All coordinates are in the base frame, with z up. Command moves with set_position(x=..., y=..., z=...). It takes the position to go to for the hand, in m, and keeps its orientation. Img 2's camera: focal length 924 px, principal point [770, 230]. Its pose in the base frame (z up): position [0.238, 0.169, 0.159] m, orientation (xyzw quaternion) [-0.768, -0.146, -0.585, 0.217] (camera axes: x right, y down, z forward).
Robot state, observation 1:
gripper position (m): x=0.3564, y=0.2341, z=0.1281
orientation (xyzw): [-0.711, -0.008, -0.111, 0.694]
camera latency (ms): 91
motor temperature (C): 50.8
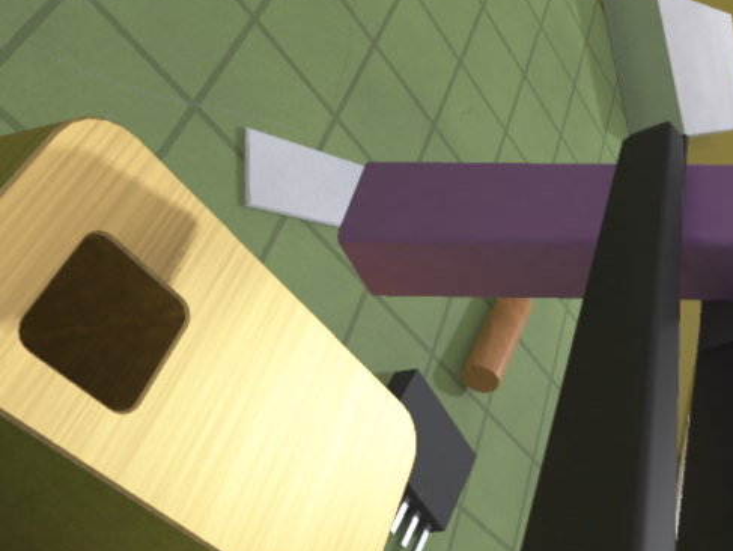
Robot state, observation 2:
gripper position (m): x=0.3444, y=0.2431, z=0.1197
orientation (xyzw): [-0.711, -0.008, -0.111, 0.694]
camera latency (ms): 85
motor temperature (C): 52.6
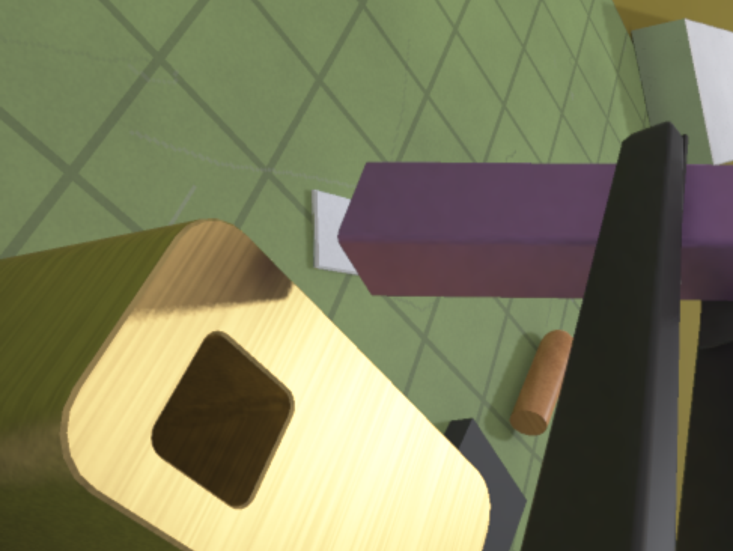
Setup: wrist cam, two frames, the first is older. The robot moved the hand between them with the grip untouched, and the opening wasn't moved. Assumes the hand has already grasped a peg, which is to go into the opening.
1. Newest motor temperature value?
52.6 C
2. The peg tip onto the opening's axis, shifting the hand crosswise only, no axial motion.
set_position(x=0.3378, y=0.2142, z=0.1197)
